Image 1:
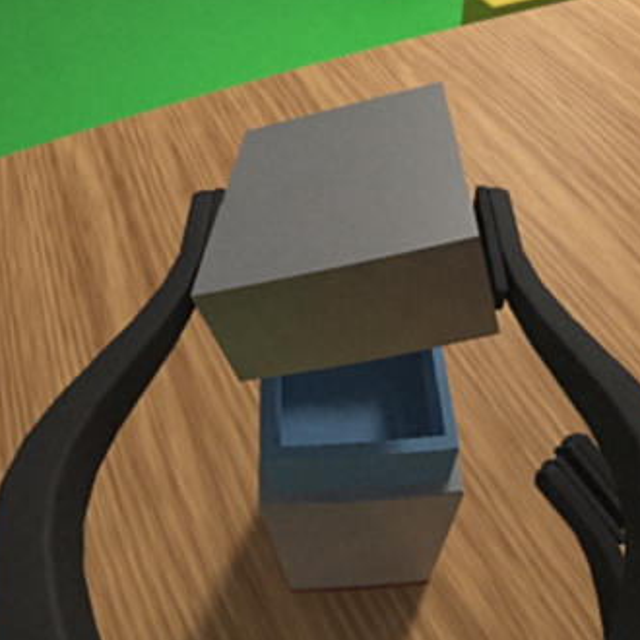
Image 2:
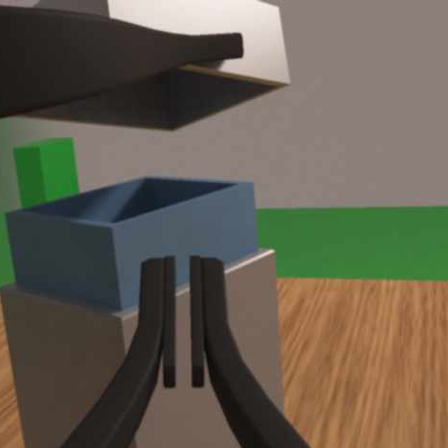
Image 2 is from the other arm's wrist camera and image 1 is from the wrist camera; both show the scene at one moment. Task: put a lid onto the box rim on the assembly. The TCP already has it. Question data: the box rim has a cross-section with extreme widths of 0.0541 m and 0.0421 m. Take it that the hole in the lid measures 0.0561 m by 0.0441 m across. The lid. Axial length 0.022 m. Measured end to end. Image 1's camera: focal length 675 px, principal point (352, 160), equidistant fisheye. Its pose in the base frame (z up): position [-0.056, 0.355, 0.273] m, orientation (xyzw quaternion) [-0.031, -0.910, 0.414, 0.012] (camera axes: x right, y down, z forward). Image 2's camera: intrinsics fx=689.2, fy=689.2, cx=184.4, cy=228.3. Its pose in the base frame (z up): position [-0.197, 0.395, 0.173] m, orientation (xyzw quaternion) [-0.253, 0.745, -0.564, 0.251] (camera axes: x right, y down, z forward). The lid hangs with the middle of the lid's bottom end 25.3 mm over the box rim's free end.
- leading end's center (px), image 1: (366, 258)
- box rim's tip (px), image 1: (353, 351)
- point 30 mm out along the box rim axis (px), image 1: (352, 270)
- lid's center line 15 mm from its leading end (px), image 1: (346, 201)
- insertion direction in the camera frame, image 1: [0.00, 0.75, 0.66]
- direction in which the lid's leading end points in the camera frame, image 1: [0.28, 0.84, 0.47]
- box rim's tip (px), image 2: (132, 197)
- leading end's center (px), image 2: (149, 100)
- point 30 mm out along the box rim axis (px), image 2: (120, 85)
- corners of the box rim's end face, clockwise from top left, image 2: (4, 212), (147, 175), (253, 182), (112, 227)
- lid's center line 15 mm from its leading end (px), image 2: (142, 46)
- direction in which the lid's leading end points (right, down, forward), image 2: [0.13, 0.99, -0.10]
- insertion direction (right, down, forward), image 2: [0.09, 0.97, 0.24]
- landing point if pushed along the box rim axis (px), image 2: (159, 192)
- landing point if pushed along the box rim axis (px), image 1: (365, 326)

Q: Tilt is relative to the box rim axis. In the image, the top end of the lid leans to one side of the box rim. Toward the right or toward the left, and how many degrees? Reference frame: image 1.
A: Toward the left, 16°

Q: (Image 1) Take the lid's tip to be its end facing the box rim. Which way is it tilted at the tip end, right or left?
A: right

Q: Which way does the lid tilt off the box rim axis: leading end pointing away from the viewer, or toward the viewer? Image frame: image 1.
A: toward

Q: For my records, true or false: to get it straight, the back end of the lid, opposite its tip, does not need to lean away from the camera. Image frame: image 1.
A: True

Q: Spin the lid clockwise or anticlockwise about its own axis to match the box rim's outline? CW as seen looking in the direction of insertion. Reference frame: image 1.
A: anticlockwise

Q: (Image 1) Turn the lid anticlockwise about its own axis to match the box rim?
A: yes

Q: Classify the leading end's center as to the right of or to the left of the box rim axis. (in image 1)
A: right

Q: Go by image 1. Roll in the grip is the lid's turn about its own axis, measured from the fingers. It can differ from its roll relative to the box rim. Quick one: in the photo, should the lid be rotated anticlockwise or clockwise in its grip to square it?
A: It should be rotated anticlockwise in its grip.

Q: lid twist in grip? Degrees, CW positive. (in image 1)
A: +2°

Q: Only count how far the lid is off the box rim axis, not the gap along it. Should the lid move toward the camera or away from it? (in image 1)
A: toward

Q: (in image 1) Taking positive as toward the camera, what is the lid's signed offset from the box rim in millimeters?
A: -7 mm

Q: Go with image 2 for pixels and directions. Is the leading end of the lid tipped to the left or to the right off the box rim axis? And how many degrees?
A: right, 1°

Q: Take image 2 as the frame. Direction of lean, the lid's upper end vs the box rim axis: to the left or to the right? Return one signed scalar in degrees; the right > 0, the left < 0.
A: -1
